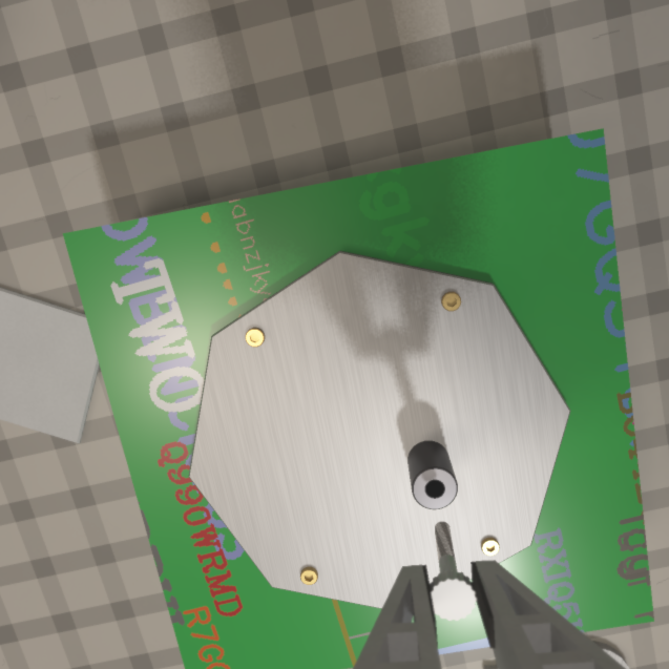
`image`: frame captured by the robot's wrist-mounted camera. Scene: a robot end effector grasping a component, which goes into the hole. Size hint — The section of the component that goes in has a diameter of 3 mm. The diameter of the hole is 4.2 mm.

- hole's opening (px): [434, 489]
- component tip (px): [442, 528]
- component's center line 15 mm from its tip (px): [448, 571]
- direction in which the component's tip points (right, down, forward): [0.05, -0.21, 0.98]
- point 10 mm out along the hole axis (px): [440, 511]
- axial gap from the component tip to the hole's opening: 10.0 mm
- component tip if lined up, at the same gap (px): [440, 511]
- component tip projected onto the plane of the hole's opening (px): [436, 504]
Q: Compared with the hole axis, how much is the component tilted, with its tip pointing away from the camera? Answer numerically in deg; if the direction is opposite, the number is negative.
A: 0.7
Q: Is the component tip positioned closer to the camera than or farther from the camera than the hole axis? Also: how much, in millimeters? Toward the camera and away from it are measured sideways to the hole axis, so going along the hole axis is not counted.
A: 3.4 mm farther
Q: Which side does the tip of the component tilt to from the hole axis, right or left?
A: right
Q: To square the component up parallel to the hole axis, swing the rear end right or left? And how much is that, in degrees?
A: 2.0 deg right
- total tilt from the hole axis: 2.1 deg
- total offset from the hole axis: 3.4 mm
